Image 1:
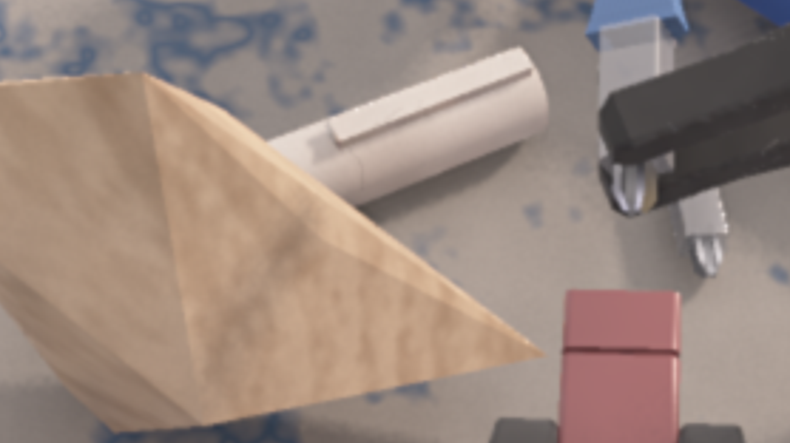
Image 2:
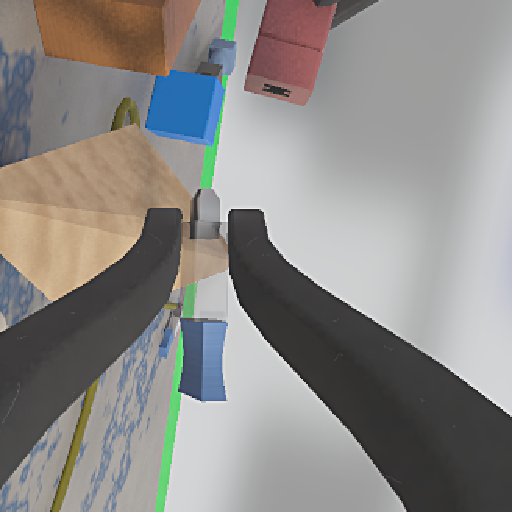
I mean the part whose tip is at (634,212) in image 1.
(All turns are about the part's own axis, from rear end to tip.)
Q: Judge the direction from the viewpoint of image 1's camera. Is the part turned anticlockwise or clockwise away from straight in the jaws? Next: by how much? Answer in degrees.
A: anticlockwise, 22°
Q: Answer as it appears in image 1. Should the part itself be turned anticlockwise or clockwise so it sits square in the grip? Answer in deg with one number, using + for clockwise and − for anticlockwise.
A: +22
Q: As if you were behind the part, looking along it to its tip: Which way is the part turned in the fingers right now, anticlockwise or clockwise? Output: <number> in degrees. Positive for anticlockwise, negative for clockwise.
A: -22
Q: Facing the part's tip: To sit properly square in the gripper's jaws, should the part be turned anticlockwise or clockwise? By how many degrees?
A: clockwise, 22°
